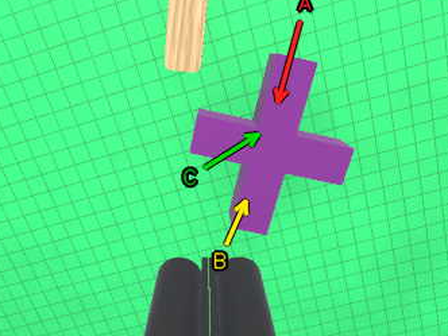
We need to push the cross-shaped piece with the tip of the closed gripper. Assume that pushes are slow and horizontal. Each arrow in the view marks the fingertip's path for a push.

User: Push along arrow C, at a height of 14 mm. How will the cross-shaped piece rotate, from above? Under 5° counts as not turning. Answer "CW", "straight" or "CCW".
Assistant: CW

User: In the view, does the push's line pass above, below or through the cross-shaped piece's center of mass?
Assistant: Above it

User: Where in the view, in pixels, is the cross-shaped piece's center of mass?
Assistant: [268, 145]
